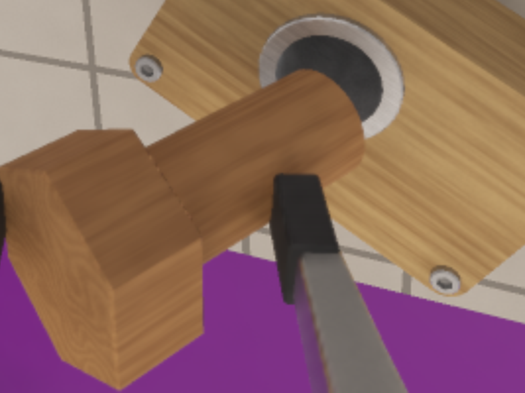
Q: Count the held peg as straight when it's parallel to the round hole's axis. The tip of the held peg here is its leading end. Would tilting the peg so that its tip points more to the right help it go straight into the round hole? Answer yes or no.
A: no
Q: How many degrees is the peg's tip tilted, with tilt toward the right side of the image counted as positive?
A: 30°
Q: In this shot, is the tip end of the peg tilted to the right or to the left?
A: It's tilted to the right.
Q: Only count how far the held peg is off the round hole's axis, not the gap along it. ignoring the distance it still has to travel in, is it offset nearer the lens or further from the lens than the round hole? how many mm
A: further from the lens, 3.7 mm
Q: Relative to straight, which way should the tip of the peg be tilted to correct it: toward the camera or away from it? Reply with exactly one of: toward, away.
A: away
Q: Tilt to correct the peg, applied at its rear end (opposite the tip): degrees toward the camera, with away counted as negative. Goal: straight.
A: 8°
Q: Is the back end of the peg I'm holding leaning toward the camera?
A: No.
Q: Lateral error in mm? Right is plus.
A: 1.4 mm
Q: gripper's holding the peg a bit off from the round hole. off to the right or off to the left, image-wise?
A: to the right
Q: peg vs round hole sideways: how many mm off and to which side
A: 1.4 mm, right
